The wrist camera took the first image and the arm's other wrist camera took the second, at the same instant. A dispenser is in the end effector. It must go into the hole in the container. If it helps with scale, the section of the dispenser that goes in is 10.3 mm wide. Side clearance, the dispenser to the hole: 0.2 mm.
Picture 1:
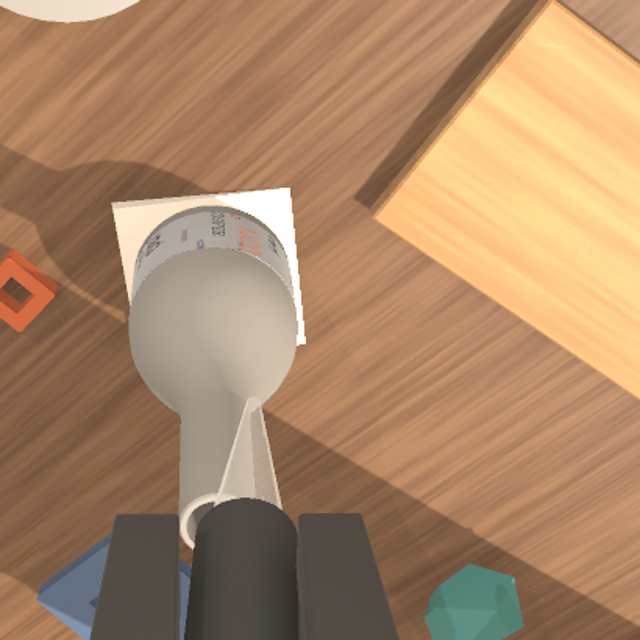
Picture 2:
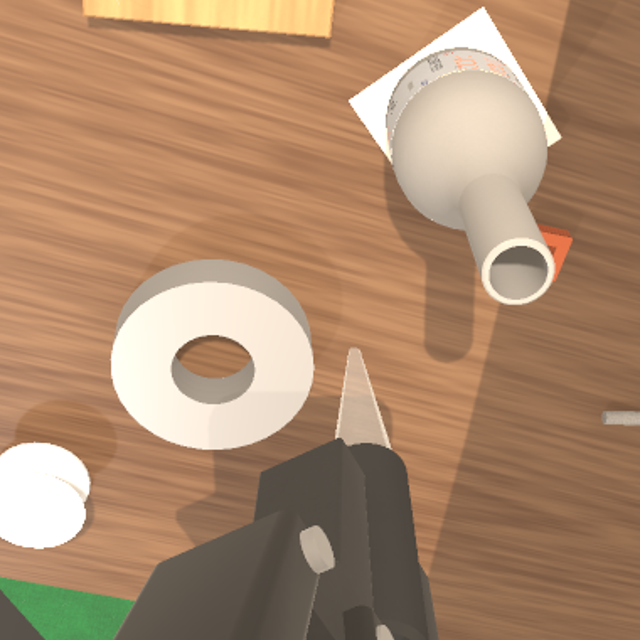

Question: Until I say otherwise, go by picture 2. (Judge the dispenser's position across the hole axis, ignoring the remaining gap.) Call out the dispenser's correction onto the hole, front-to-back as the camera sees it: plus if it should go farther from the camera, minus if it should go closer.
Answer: -2.3 mm
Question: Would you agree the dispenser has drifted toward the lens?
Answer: No
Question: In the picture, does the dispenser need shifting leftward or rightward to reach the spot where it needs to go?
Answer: It needs shifting rightward.
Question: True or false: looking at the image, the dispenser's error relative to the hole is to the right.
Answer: False
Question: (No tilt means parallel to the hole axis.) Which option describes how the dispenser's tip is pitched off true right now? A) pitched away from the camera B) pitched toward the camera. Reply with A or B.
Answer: B
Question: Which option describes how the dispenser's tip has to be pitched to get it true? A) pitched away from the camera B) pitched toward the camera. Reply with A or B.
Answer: A
